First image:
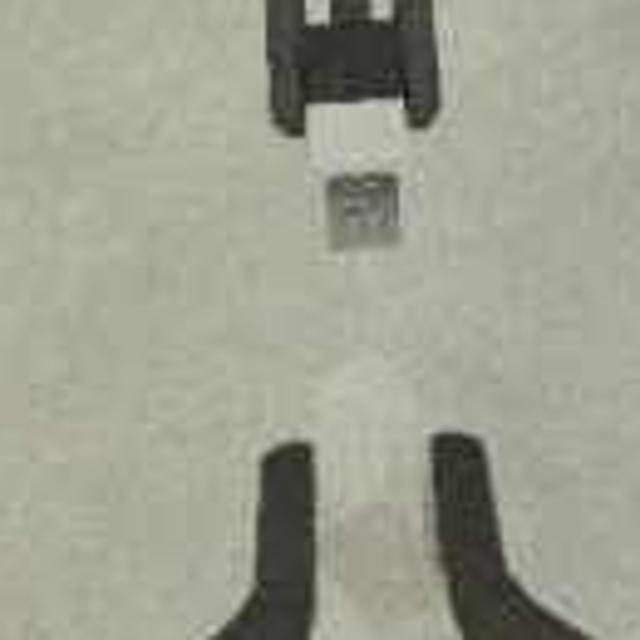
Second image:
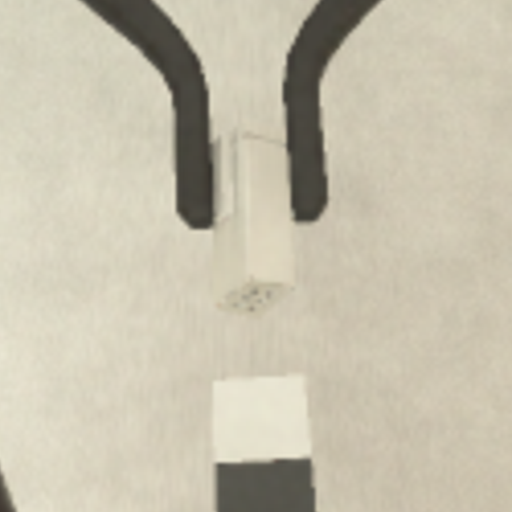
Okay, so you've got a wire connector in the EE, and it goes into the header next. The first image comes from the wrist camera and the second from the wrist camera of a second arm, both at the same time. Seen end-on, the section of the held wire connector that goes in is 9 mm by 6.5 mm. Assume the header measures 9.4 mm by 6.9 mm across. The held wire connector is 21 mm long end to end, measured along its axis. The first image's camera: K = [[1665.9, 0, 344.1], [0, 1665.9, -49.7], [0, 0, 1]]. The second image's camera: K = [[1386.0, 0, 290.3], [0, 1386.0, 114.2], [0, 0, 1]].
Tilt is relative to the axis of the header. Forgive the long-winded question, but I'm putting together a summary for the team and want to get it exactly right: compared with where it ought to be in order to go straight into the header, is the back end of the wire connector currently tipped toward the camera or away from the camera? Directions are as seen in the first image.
Toward
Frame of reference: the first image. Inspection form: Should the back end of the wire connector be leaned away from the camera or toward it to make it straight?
The back end should be leaned 12° away from the camera.
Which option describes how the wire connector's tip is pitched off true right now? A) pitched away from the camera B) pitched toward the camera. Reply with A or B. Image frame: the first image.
A
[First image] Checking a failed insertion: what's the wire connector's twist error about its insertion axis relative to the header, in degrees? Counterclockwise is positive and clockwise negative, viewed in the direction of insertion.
31°
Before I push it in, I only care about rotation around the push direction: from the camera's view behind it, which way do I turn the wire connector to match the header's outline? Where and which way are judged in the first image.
Clockwise
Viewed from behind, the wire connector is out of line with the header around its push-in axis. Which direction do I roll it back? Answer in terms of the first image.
Clockwise
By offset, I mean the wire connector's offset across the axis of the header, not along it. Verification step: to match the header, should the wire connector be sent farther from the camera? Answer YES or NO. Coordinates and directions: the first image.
NO
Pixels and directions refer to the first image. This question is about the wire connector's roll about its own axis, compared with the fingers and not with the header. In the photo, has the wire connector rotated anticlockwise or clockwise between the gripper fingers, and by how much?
It has rotated 31° anticlockwise between the fingers.
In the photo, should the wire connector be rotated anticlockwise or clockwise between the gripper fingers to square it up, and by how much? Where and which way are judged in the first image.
It should be rotated 31° clockwise between the fingers.
